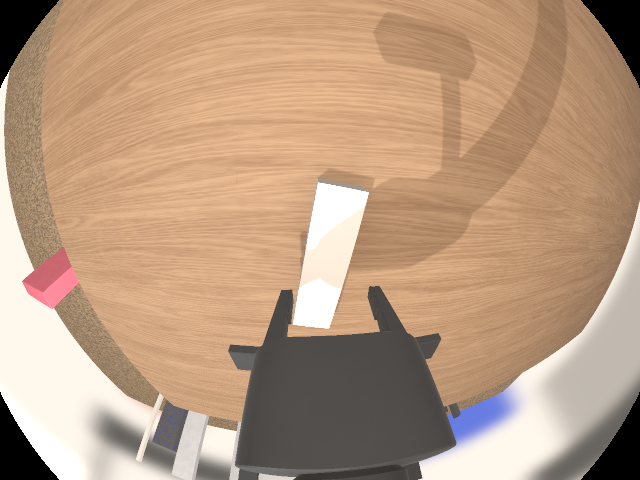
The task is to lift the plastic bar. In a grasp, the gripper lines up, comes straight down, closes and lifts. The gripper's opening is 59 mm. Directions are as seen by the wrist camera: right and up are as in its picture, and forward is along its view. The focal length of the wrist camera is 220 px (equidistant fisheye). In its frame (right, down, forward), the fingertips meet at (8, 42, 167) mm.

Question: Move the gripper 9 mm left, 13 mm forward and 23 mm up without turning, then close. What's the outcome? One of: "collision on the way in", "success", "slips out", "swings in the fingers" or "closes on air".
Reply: success
